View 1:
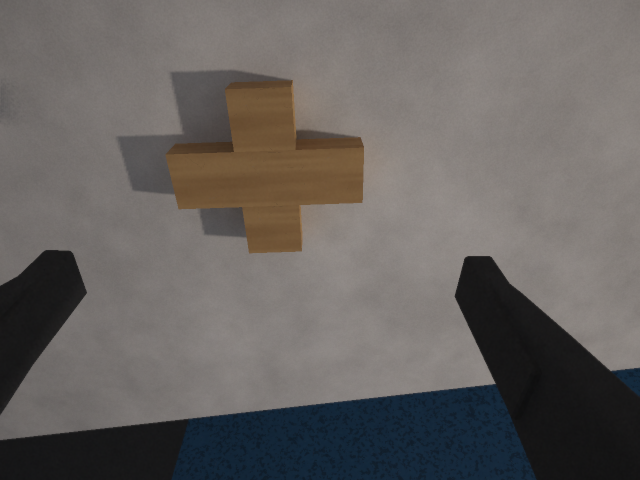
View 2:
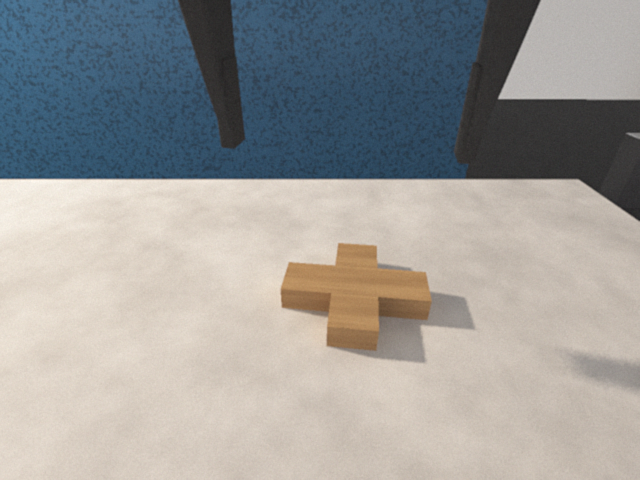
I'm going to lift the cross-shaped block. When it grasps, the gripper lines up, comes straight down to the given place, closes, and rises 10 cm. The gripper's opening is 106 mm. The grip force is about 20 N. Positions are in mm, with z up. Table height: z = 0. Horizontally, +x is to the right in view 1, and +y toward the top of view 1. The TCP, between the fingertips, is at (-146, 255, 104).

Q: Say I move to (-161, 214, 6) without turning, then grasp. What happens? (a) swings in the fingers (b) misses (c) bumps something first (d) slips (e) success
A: e

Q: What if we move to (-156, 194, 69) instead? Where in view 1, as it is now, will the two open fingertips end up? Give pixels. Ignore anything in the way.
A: (141, 340) and (386, 341)

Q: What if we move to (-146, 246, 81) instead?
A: (121, 254) and (433, 258)

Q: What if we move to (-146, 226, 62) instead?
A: (154, 267) and (414, 270)

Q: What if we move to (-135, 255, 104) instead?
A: (122, 272) and (498, 276)
